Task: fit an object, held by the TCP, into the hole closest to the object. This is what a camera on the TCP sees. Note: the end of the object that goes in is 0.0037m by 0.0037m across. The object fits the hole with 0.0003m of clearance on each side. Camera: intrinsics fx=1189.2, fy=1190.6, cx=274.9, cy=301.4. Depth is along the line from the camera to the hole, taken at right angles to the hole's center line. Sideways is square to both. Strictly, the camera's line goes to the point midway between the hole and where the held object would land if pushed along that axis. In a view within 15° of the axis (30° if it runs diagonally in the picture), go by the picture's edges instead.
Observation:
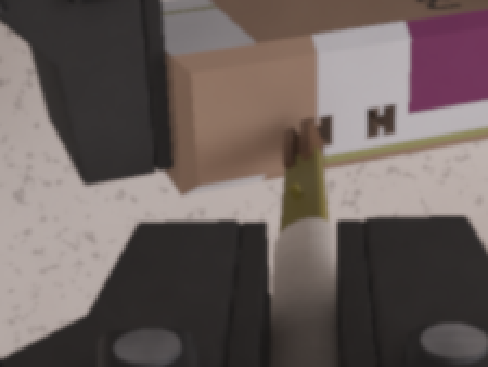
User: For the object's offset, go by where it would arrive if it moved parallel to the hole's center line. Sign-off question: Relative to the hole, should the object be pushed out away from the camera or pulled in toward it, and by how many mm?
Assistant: Out away from the camera, 2.3 mm

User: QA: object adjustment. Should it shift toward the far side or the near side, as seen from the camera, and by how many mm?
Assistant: Far side, 2.3 mm

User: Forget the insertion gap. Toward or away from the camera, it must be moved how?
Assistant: Away from the camera

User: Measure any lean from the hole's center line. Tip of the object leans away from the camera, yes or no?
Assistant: Yes

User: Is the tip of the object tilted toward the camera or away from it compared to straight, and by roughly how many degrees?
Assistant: Away from the camera, 16°

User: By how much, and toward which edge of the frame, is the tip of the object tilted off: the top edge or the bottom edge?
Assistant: 15° toward the top edge

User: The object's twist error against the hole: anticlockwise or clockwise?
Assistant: The twist error is anticlockwise.

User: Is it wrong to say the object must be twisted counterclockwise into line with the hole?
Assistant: Yes
